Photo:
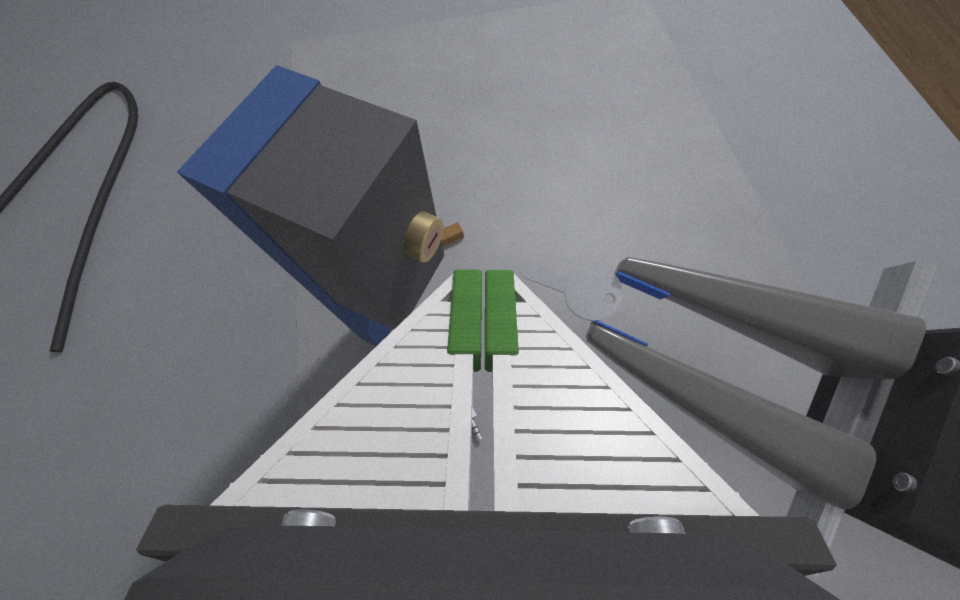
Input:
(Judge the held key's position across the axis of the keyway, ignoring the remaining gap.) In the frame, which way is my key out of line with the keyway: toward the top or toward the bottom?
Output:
top
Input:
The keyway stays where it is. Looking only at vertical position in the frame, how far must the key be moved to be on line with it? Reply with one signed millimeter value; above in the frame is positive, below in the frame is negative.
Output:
-4.0 mm
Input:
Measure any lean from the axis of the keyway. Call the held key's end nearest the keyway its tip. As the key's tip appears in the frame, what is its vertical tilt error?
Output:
Tip tilted down
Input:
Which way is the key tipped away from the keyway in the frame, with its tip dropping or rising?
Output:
dropping
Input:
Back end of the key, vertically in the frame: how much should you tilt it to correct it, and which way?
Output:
2°, down
